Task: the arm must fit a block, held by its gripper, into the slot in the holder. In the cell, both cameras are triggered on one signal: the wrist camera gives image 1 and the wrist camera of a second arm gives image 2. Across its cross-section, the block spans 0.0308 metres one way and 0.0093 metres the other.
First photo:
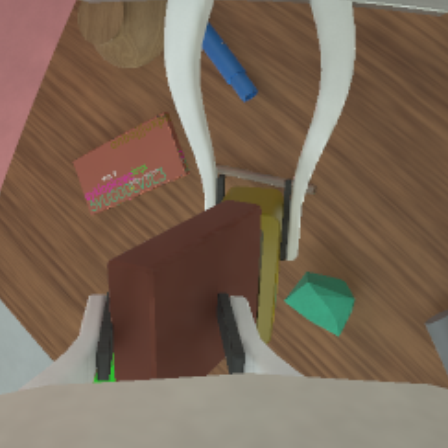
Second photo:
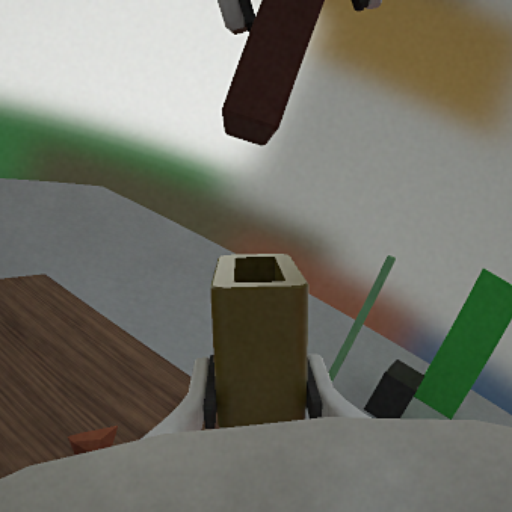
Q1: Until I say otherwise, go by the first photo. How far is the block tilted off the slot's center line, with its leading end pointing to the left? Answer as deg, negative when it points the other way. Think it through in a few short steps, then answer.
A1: Leading end at (241, 266)
30 mm back along its center line: (171, 318)
If it were straight, that would be at (223, 324)
The difference has a component of 52.7 px to the left
At about 5.42 px/mm, that's 52.7 / 5.42 = 9.7 mm
Its rear end leans asin(9.7 / 30) = 19° that way, so its leading end points to the right
Answer: -19
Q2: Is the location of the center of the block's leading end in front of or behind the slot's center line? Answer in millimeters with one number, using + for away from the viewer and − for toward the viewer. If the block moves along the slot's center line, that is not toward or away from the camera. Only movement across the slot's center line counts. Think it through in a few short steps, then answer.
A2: The first photo: leading end at (241, 266), slot at (242, 280)
The second photo: leading end at (246, 132), slot at (257, 267)
Let g be the gap along the axis, d the offset away from the first photo's camera, and s the offset to the right in the first photo
s ≈ -1.3 mm
In the first photo it looks -3.0 mm out along the axis: 0.39 g + 0.92 d + 0.01 s = -3.0
In the second photo it looks 25.2 mm out along the axis: 0.98 g + 0.17 d + 0.03 s = 25.2
Solving: g = 28.4 mm, d = -15.3 mm
Answer: -15.3
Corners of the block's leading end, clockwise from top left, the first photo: (226, 201), (260, 206), (254, 327), (224, 319)
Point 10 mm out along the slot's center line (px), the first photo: (238, 294)
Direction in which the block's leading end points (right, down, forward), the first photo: [0.54, -0.37, 0.75]
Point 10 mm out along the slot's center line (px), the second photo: (256, 223)
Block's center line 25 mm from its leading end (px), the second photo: (288, 14)
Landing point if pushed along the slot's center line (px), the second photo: (250, 282)
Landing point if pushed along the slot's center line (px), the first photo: (252, 229)
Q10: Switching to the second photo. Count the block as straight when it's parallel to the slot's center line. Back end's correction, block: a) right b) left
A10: b
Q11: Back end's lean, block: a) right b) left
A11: a
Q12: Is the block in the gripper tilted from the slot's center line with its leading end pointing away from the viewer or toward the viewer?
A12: Toward
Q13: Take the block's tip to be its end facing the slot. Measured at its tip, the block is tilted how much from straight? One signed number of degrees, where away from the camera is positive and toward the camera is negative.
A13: -2°
